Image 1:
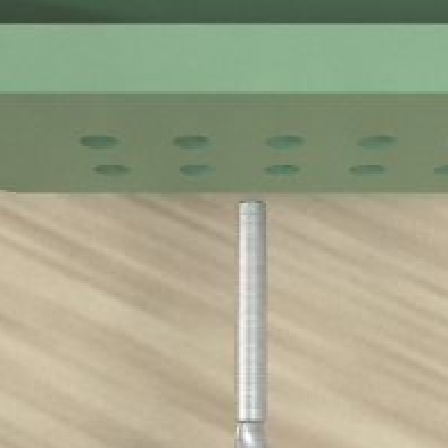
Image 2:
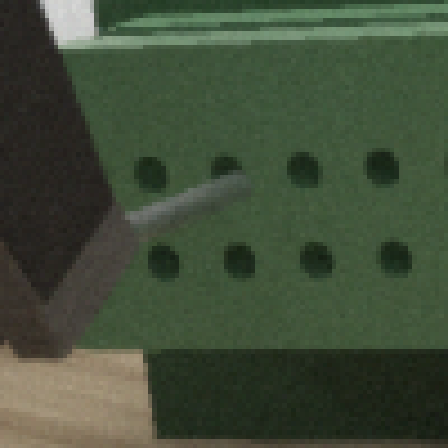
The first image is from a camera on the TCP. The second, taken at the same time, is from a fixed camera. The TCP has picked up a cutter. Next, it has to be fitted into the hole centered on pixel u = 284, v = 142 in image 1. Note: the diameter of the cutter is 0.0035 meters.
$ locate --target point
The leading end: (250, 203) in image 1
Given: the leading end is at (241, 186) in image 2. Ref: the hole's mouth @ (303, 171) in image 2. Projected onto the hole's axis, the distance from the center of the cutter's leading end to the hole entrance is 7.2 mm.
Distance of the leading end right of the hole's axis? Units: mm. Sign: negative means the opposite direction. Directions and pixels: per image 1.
-3.9
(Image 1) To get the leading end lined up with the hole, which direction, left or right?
Right
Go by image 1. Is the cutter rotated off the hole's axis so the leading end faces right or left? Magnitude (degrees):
0 degrees
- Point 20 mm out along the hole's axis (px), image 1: (286, 316)
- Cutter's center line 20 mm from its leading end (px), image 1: (250, 383)
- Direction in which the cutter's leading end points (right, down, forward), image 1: [0.00, -0.97, 0.25]
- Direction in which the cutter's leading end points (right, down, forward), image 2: [0.41, -0.20, 0.89]
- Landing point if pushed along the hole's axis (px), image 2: (275, 172)
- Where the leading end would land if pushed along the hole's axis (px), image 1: (250, 142)
